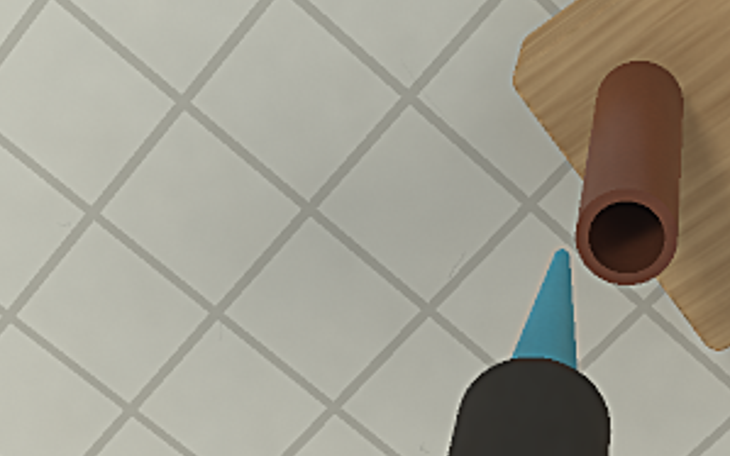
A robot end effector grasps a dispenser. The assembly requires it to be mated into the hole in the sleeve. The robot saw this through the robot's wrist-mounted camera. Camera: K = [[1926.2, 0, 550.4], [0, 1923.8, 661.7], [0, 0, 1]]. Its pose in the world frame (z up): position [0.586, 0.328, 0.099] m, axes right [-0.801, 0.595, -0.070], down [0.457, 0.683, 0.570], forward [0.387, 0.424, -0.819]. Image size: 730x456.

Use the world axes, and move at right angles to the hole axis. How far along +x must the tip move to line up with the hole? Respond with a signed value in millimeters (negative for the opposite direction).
0.3
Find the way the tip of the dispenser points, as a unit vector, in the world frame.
[0.00, 0.00, -1.00]
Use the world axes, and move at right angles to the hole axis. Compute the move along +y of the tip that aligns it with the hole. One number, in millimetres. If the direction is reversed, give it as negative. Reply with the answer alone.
12.4
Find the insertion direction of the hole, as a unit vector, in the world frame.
[0.00, 0.00, -1.00]
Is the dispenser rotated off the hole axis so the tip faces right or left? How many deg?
0.0°
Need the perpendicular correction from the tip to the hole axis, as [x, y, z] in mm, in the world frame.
[0.3, 12.4, 0.0]
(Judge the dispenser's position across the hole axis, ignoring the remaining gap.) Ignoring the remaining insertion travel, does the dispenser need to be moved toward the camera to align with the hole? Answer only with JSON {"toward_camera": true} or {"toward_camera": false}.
{"toward_camera": false}
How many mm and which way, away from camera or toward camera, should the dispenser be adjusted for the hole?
9.3 mm away from the camera.
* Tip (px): (562, 256)
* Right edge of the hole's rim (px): (664, 242)
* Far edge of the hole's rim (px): (621, 273)
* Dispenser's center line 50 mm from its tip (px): (530, 446)
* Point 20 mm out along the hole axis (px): (620, 295)
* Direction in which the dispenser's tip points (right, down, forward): [0.07, -0.57, 0.82]
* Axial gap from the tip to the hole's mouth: 31.4 mm
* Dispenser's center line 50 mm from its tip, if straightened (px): (530, 446)
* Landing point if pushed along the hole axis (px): (576, 167)
